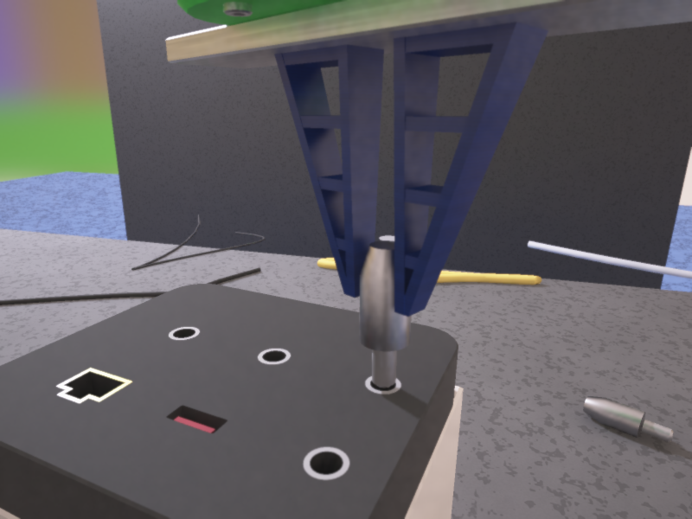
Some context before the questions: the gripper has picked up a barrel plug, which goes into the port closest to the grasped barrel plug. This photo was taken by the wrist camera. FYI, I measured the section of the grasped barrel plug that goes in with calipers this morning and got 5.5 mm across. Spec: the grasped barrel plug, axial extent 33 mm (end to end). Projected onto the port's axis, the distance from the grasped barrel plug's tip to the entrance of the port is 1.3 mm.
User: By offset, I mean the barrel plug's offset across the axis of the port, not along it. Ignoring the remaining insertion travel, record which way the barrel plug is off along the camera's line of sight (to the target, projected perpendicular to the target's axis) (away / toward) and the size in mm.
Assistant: Toward, 1.7 mm
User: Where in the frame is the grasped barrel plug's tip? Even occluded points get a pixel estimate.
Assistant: [383, 383]
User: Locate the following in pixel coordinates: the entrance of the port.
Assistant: [383, 384]
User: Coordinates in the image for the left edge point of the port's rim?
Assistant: [370, 383]
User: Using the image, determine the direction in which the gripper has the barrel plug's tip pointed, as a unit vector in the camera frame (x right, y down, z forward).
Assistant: [0.00, 0.96, 0.29]
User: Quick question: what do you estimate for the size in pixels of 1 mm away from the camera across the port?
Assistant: 2.3
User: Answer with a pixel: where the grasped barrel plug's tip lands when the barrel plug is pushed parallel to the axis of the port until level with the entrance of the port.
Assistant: [383, 388]
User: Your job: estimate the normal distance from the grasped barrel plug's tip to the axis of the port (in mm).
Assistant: 1.7
